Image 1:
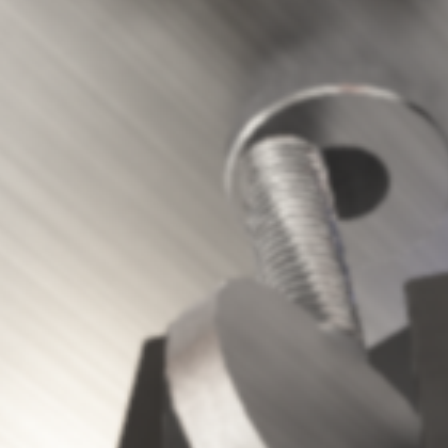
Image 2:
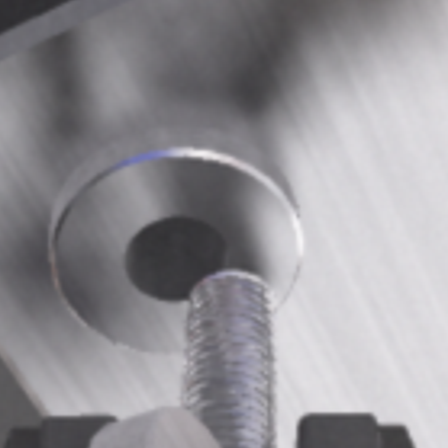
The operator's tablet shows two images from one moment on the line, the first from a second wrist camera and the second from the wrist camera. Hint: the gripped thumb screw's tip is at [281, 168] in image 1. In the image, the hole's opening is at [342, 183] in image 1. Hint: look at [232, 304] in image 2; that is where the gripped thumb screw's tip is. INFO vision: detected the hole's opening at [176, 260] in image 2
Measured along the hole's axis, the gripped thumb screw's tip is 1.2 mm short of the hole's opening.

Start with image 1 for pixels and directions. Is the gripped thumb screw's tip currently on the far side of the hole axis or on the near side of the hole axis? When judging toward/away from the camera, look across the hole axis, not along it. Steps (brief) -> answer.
Image 1: tip at [281, 168], hole at [342, 183]
Image 2: tip at [232, 304], hole at [176, 260]
Let g be the gap along the axis, d the offset away from image 1's camera, and s the offset to the right in image 1
s ≈ -5.5 mm
In image 1 it looks -1.8 mm out along the axis: 0.62 g + 0.79 d + 0.02 s = -1.8
In image 2 it looks 4.2 mm out along the axis: 0.59 g - 0.78 d - 0.19 s = 4.2
Solving: g = 1.2 mm, d = -3.1 mm
So: Near side

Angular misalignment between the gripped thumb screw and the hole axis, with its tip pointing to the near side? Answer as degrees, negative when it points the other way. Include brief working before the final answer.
Tip at [281, 168]
30 mm back along its center line: [325, 395]
If it were straight, that would be at [291, 402]
The difference has a component of 3.2 px to the near side
At about 8.98 px/mm, that's 3.2 / 8.98 = 0.4 mm
Its rear end leans asin(0.4 / 30) = 1° that way, so its tip points to the far side
So: -1

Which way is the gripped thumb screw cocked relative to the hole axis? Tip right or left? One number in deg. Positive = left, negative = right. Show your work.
Tip at [281, 168]
30 mm back along its center line: [325, 395]
If it were straight, that would be at [291, 402]
The difference has a component of 33.6 px right
At about 12.8 px/mm, that's 33.6 / 12.8 = 2.6 mm
Its rear end leans asin(2.6 / 30) = 5° that way, so its tip points left
So: 5

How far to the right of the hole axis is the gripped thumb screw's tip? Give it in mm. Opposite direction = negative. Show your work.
Tip at [281, 168], hole at [342, 183]
Gap along the axis ≈ 1.2 mm
Pushed straight in, it lands at [281, 161]
Its miss has a component of 59.0 px left
Scale that way ≈ 10.76 px/mm
Offset = 59.0 / 10.76 = 5.5 mm
So: -5.5
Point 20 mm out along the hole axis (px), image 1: [354, 329]
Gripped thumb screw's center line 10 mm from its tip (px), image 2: [229, 377]
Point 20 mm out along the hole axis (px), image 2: [186, 411]
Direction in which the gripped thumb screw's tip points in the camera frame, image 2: [0.09, -0.71, 0.70]
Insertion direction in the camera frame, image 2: [0.00, -0.71, 0.70]
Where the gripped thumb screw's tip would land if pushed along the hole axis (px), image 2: [231, 296]
